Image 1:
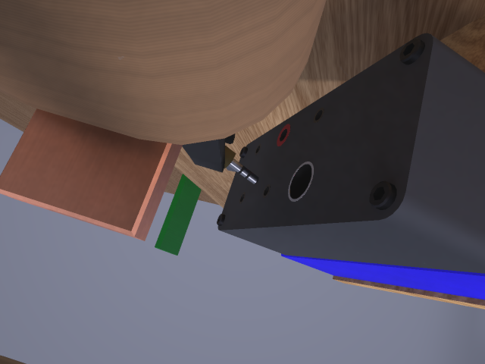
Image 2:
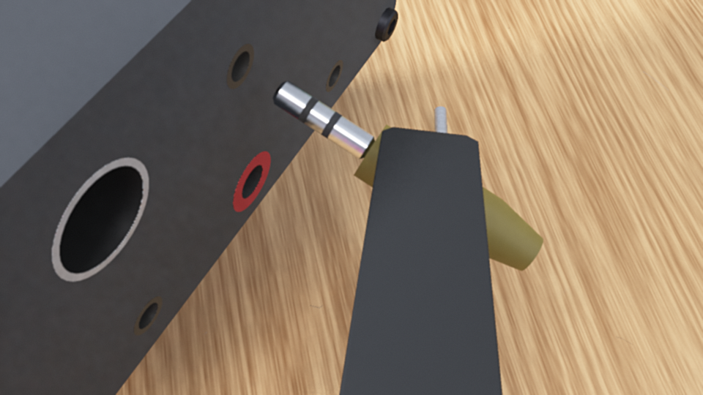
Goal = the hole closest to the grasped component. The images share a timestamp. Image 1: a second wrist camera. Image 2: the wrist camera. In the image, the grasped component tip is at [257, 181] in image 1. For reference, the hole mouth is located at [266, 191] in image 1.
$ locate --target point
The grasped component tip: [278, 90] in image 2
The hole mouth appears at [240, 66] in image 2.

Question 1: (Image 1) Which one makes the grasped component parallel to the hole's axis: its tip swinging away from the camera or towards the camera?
Away
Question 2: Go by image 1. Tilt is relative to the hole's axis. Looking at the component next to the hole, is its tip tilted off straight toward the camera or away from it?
Its tip is tilted off toward the camera.
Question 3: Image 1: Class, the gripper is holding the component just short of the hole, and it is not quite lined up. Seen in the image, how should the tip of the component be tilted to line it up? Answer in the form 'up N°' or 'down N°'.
up 13°
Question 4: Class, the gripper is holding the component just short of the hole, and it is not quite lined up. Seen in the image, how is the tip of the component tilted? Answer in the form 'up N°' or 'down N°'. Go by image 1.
down 13°
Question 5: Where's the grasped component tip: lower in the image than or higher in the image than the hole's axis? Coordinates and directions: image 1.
Higher
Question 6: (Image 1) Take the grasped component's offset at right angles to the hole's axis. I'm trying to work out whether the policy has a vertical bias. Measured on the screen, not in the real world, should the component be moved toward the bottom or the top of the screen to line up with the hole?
Bottom
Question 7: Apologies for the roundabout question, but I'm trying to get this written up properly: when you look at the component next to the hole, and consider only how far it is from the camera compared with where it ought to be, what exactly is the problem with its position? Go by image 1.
It's too far from the camera
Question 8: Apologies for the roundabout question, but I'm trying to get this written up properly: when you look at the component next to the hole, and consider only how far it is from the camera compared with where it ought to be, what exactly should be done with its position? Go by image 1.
Move it closer to the camera
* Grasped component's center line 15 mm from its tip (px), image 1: [228, 159]
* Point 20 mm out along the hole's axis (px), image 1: [222, 172]
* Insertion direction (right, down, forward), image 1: [0.88, 0.38, 0.30]
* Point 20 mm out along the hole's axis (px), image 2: [381, 132]
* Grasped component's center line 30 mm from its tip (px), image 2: [475, 217]
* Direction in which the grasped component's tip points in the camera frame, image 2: [-0.84, -0.54, 0.00]
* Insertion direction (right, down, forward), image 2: [-0.87, -0.44, 0.21]
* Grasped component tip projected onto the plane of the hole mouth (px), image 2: [246, 75]
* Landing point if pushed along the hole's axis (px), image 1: [267, 185]
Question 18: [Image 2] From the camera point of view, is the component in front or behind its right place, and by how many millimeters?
Behind, 2.6 mm
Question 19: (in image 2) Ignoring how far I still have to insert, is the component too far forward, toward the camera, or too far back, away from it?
It's too far back.
